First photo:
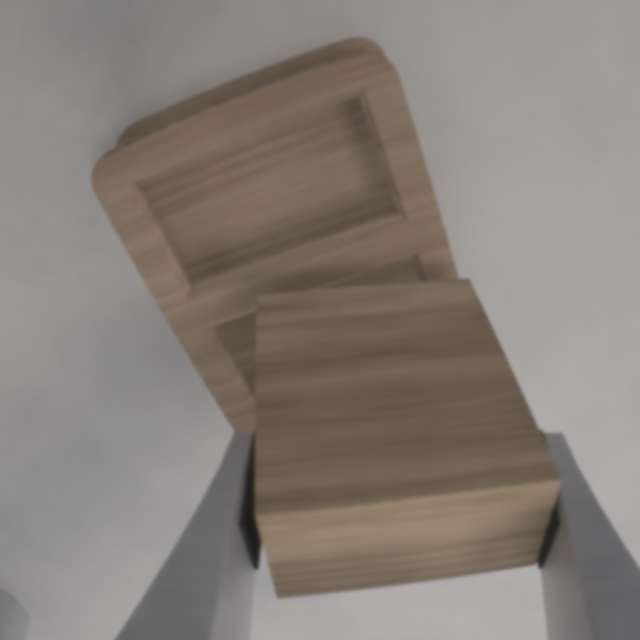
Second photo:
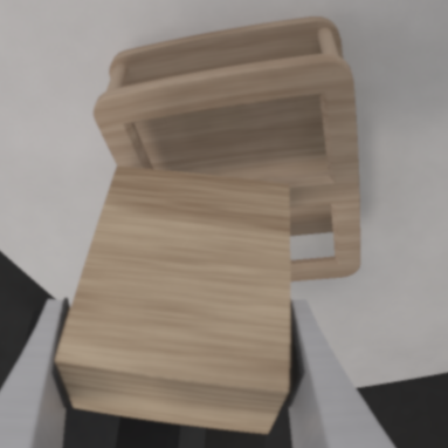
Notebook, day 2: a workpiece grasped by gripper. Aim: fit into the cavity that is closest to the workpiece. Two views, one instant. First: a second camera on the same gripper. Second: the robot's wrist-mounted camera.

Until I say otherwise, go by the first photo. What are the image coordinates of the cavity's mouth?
[330, 342]
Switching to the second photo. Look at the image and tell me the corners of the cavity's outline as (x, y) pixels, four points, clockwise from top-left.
[130, 127], [320, 98], [329, 179], [161, 199]
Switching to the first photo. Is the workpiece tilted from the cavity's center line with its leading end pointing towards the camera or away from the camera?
towards
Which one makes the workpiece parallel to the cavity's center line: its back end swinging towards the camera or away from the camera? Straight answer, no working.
towards
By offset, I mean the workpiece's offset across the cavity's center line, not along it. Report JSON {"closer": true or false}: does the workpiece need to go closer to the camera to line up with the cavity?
{"closer": false}
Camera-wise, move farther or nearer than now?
Farther
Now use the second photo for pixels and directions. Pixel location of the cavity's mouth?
[233, 152]
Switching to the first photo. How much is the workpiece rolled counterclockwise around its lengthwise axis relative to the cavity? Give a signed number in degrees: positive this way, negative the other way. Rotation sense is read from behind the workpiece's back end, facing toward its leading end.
-16.5
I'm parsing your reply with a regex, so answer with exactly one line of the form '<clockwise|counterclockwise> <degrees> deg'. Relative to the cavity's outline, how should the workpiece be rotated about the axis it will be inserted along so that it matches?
counterclockwise 16.5 deg
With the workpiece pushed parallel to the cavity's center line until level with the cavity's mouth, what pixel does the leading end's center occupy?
[361, 303]
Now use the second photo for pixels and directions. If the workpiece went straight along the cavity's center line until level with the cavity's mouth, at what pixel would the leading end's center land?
[203, 177]
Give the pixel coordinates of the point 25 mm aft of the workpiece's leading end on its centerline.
[191, 262]
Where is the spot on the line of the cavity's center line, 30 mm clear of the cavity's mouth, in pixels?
[231, 217]
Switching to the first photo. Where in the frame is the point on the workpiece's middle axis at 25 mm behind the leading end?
[378, 389]
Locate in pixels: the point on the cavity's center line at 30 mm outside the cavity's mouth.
[335, 406]
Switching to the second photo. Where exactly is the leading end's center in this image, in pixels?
[200, 205]
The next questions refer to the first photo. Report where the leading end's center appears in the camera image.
[365, 330]
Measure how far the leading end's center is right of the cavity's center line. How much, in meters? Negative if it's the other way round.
+0.011
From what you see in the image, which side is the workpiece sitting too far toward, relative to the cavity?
The right
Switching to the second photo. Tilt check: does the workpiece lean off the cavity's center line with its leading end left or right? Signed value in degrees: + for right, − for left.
+1.9
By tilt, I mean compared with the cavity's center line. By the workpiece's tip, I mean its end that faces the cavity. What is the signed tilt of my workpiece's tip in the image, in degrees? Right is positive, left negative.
1.9°
